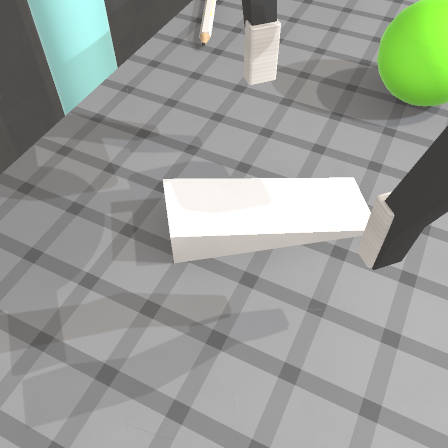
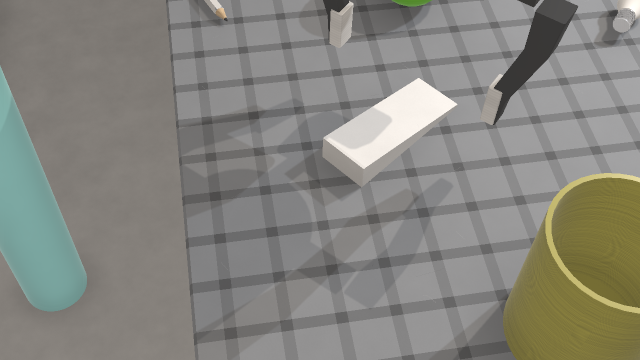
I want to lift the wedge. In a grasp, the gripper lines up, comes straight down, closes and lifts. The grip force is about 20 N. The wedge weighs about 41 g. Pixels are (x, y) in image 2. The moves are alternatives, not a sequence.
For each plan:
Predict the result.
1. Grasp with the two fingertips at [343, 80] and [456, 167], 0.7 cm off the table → It's held firmly, and lifts cleanly.
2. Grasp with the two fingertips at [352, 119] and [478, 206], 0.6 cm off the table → It's held firmly, and lifts cleanly.
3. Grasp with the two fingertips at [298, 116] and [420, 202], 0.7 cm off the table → It's held firmly, and lifts cleanly.
